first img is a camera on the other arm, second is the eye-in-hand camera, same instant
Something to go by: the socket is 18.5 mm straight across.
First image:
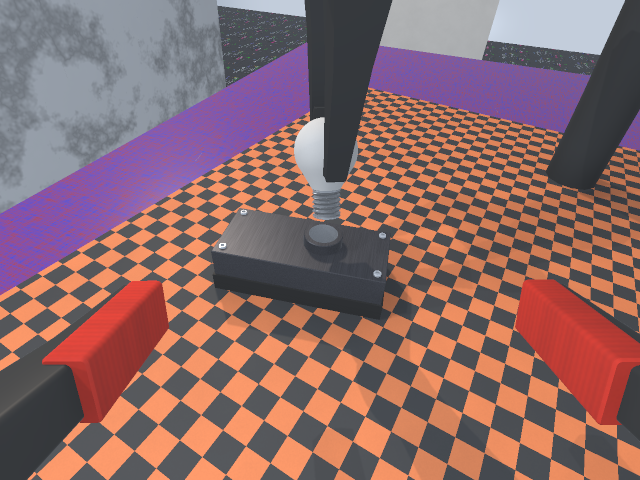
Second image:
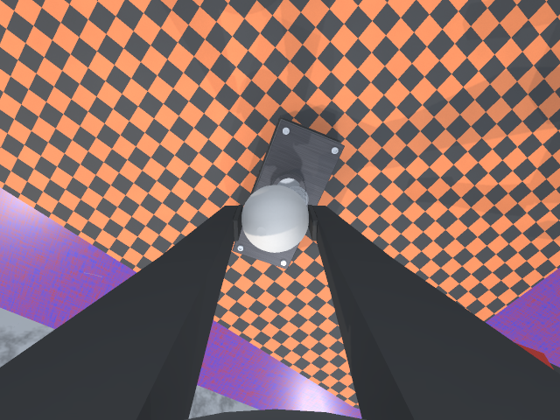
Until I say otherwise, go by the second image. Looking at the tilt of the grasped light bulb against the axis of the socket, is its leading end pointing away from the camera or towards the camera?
away
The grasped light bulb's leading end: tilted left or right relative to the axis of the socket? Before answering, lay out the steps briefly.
Leading end at (296, 197)
50 mm back along its center line: (266, 227)
If it were straight, that would be at (303, 229)
The difference has a component of 36.2 px left
At about 2.03 px/mm, that's 36.2 / 2.03 = 17.8 mm
Its back end leans asin(17.8 / 50) = 21° that way, so its leading end points right
Answer: right
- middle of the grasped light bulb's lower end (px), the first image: (326, 216)
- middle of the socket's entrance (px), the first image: (323, 233)
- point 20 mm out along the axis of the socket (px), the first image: (325, 207)
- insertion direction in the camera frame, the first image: [-0.05, 0.76, 0.64]
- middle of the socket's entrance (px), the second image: (288, 190)
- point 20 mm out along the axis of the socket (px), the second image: (289, 199)
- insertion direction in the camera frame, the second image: [0.00, -0.34, 0.94]
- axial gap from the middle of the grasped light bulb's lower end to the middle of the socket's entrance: 16.8 mm
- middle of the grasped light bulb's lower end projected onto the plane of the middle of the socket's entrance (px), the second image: (294, 190)
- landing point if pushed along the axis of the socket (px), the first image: (325, 237)
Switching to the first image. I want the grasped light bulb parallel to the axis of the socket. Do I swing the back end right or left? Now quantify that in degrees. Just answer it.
4° right
